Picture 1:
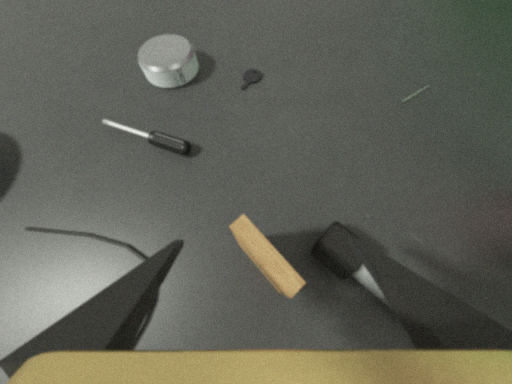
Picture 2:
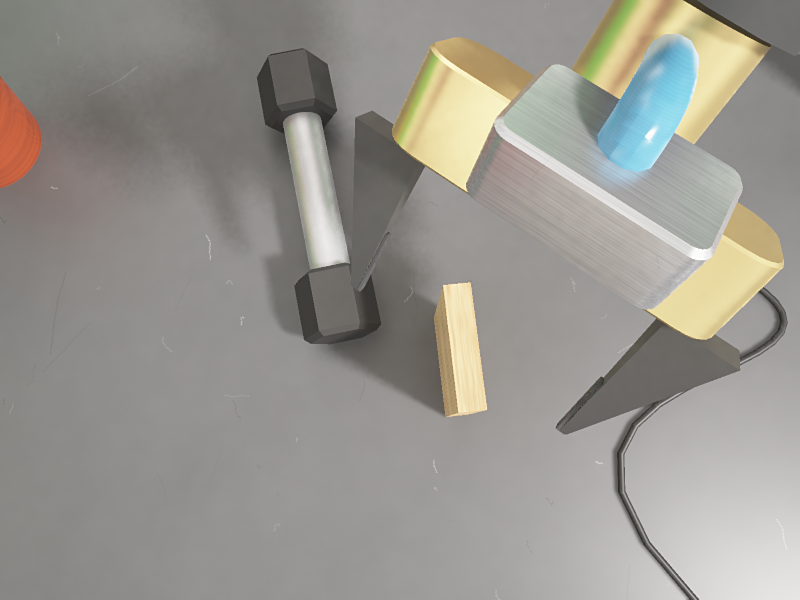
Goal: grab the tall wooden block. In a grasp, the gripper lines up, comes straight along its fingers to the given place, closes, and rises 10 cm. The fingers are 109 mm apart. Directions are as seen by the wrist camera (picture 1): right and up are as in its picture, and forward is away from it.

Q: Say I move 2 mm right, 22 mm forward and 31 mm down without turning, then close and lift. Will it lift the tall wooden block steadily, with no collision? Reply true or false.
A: true

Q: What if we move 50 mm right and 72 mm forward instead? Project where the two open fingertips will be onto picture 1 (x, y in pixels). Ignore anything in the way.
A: [257, 224] and [366, 223]

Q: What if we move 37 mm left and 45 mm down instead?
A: [128, 309] and [292, 308]

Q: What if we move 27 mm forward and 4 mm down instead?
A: [195, 238] and [333, 237]

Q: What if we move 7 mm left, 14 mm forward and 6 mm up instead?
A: [180, 229] and [330, 227]
